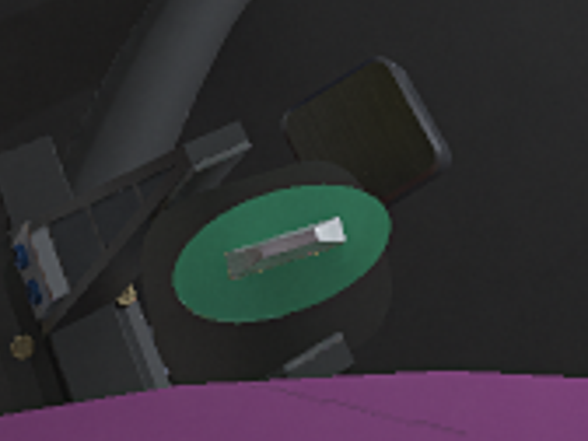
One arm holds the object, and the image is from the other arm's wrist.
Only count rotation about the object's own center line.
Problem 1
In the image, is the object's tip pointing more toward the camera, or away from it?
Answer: Toward
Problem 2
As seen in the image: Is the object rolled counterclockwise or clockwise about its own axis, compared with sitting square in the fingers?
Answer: Clockwise
